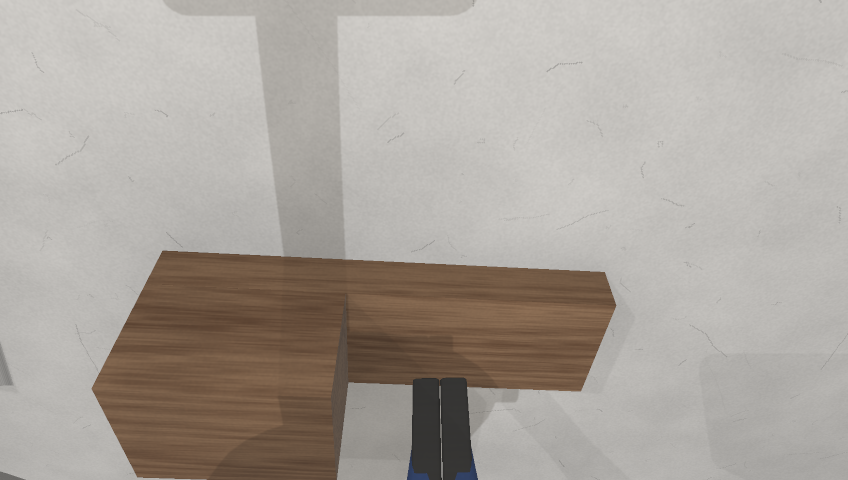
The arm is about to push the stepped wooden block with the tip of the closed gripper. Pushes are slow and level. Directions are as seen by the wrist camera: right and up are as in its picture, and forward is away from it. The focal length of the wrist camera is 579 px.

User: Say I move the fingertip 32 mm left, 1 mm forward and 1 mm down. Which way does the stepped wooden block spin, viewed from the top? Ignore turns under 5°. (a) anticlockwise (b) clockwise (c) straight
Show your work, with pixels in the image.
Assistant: The push goes from (439, 389) to (309, 393).
In the image, it goes mostly left.
The center of mass is at (316, 353). Projected to the push's height, it's at (309, 393).
The push's line passes through the center of mass.
Pushing left, through the center of mass, slides it with almost no turn.
Answer: c
